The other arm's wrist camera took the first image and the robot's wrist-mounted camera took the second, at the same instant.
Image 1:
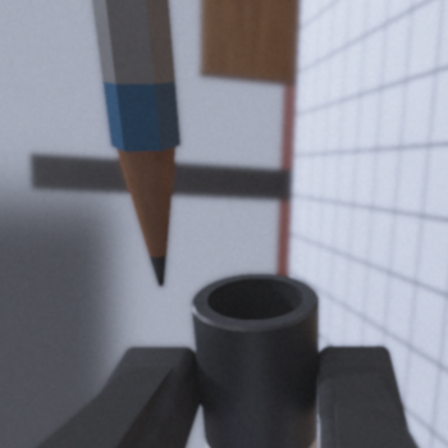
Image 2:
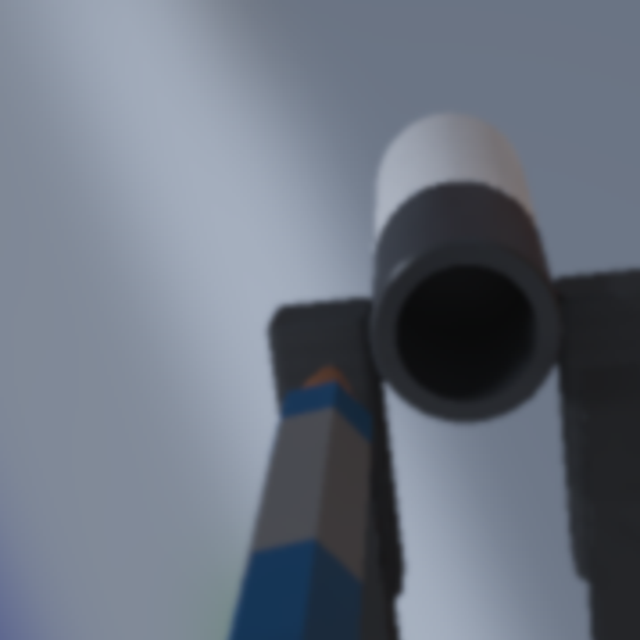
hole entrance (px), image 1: [255, 297]
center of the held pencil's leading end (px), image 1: [161, 286]
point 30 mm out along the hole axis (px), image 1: [244, 67]
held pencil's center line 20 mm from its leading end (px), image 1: [145, 134]
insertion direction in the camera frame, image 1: [-0.01, 0.87, 0.49]
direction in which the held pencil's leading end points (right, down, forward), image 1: [-0.01, 0.90, 0.44]
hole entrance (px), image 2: [466, 334]
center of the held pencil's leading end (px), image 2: [331, 366]
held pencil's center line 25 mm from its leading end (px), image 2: [319, 452]
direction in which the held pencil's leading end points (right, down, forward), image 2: [0.00, -0.41, 0.91]
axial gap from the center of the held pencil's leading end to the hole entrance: 2.2 mm
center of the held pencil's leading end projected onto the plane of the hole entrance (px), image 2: [332, 358]
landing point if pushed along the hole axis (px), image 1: [163, 300]

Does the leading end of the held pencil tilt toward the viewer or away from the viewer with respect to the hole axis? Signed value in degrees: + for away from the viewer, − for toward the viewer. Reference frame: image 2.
3

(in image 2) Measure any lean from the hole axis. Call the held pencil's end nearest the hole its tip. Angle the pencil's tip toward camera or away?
toward

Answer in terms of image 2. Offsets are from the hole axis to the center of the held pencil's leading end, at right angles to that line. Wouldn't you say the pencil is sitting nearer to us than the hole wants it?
No

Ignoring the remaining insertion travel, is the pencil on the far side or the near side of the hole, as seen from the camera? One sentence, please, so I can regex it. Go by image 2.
It is on the far side.
